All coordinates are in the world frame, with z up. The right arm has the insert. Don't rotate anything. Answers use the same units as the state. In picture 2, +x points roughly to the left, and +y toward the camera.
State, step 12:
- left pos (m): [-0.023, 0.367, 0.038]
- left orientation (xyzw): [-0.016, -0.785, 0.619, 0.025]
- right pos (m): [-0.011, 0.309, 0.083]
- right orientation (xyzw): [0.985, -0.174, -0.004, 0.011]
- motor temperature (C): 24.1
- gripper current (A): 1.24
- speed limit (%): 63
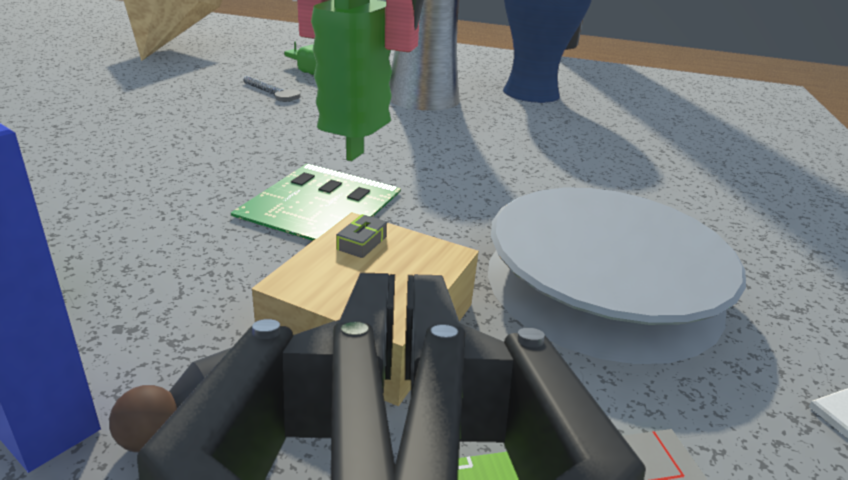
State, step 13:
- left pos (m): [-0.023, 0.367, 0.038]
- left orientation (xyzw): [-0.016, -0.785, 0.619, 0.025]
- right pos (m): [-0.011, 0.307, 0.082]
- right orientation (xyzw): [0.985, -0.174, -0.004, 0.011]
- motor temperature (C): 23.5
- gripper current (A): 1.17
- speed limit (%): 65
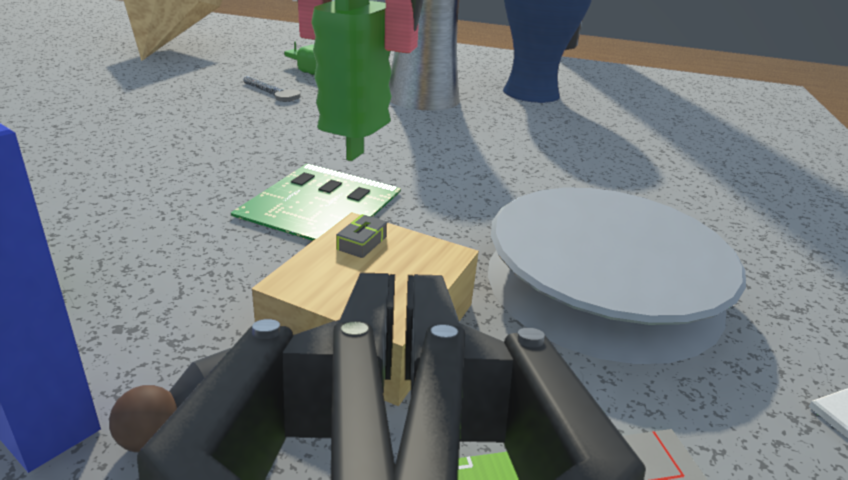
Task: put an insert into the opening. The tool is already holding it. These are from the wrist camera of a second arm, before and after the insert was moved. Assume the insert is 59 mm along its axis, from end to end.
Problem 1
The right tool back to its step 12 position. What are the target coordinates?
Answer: [-0.011, 0.309, 0.083]
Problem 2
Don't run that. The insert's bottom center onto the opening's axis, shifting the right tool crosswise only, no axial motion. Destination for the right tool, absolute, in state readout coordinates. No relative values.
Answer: [-0.013, 0.310, 0.082]
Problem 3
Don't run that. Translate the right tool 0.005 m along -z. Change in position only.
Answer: [0.000, 0.000, -0.005]
